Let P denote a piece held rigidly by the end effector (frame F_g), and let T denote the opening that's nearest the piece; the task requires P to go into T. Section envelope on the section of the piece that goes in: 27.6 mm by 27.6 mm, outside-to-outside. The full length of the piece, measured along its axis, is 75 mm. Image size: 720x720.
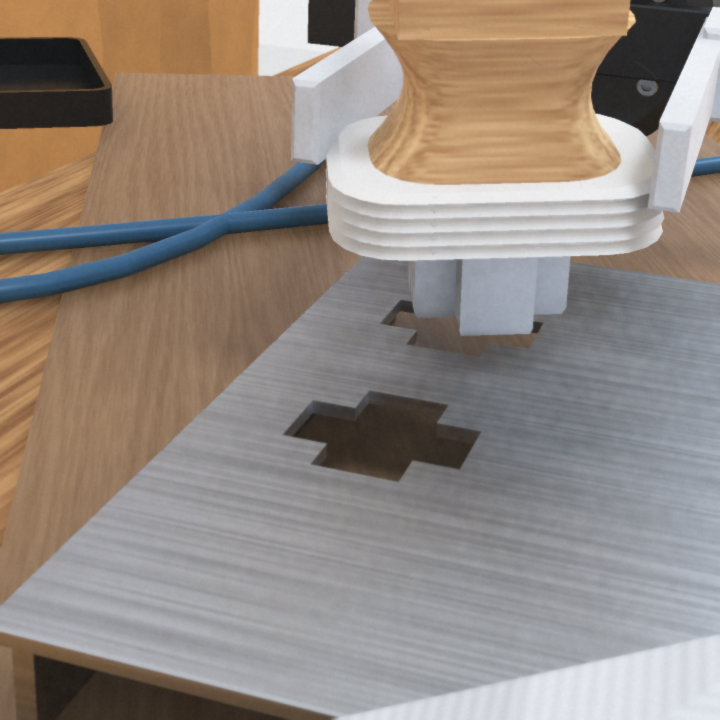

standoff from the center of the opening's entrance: 5.7 mm
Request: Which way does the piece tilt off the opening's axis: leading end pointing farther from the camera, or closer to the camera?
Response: farther
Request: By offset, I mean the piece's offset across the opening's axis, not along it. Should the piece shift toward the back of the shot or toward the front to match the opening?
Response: Toward the back
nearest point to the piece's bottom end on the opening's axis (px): [464, 295]
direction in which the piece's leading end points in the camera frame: [0.00, 0.86, 0.51]
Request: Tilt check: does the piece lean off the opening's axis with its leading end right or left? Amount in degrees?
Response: right, 2°
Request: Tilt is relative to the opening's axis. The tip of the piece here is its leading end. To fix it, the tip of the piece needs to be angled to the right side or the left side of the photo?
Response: It needs to be angled to the left side.
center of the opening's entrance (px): [462, 323]
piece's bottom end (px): [485, 300]
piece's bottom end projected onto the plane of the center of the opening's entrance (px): [482, 328]
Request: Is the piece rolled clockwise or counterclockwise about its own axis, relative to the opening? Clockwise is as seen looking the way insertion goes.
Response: counterclockwise
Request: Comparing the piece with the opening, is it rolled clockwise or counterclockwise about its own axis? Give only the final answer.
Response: counterclockwise
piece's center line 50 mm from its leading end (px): [498, 35]
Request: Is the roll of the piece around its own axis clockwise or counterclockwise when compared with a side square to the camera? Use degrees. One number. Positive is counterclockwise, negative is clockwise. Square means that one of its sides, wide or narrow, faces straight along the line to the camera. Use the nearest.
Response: +9
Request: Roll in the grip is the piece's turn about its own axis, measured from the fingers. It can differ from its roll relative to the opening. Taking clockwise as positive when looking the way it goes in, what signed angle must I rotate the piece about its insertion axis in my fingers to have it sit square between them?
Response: 21°
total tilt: 7°
